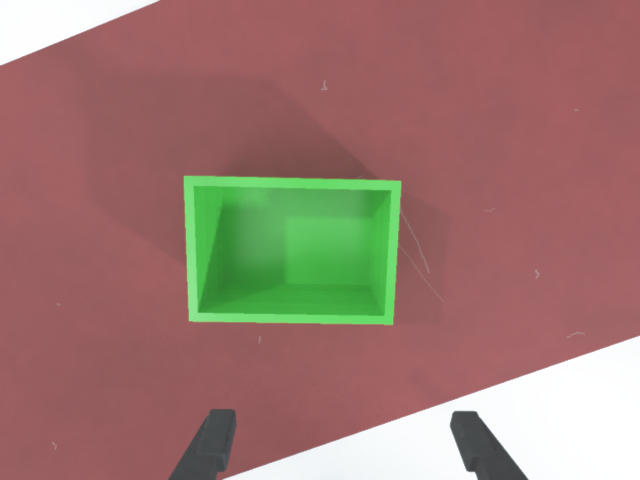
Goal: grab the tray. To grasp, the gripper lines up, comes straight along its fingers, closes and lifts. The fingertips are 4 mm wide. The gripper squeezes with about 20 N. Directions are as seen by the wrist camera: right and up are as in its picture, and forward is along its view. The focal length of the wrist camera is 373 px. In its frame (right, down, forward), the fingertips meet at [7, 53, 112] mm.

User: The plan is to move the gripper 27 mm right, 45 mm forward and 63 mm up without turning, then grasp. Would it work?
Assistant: No.

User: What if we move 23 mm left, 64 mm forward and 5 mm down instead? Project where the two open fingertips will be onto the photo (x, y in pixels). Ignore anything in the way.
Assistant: [217, 363] and [353, 364]

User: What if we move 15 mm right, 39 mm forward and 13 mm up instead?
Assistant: [296, 337] and [454, 338]

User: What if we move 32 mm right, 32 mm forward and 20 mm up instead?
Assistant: [339, 325] and [504, 327]

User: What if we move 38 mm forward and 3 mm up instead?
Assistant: [257, 365] and [417, 366]
